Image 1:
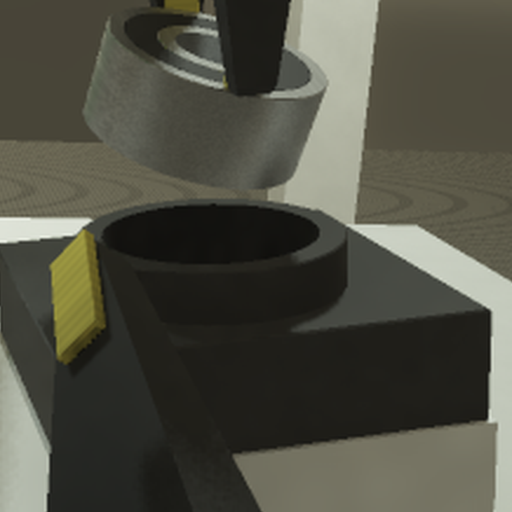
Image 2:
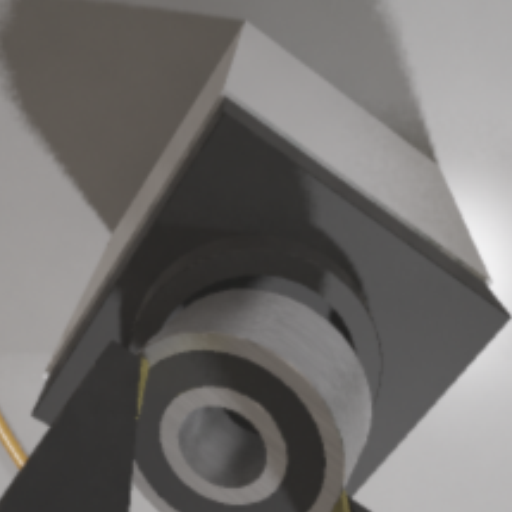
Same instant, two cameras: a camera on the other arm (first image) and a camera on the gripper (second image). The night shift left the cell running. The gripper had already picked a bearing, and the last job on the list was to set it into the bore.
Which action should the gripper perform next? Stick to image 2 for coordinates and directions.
Tilt the bearing's rear end 21° to the right, pivoting on its leading end. Shift the bearing 0.6 mm to the left and 5.4 mm further from the camera. Then push it straight in.
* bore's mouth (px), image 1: [208, 231]
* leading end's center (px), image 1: [189, 135]
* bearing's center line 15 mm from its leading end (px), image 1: [209, 72]
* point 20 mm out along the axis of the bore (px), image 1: [206, 143]
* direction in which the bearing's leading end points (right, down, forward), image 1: [-0.21, 0.87, 0.45]
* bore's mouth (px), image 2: [254, 374]
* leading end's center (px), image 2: [258, 397]
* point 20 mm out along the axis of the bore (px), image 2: [256, 415]
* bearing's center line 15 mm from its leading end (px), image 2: [231, 434]
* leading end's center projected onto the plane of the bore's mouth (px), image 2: [256, 352]
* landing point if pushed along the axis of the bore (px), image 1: [192, 237]
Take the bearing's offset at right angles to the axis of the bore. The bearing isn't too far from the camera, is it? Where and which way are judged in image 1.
No, it isn't.
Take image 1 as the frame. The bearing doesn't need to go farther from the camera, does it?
Yes, it does.
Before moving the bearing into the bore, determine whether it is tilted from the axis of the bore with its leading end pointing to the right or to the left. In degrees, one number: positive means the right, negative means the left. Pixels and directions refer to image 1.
-18
